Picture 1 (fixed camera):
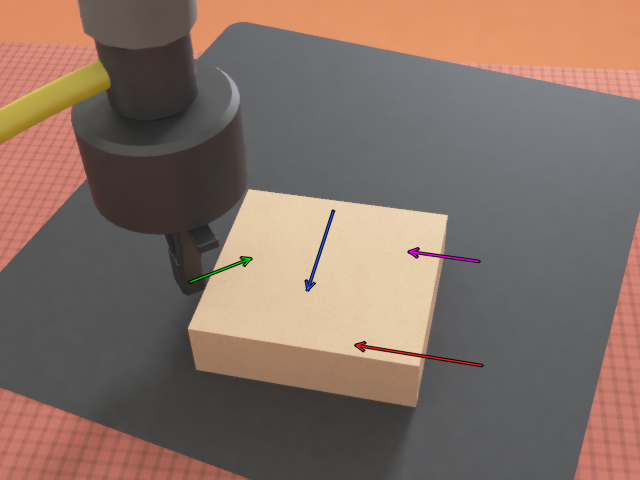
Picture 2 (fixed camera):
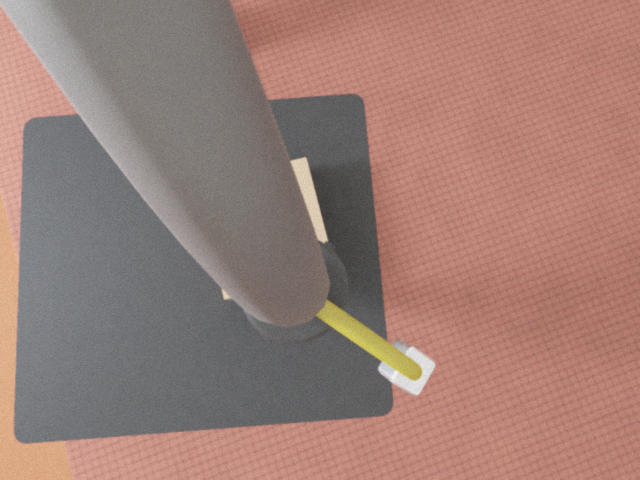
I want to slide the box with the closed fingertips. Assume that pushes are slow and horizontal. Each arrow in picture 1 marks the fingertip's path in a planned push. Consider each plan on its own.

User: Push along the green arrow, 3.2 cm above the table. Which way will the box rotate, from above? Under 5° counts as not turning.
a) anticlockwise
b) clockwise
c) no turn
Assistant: b

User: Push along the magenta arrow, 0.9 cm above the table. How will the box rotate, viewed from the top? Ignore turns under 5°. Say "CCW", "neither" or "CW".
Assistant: CCW

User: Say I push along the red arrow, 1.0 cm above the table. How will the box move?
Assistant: It slides, and turns clockwise by about 15° (seen from above).
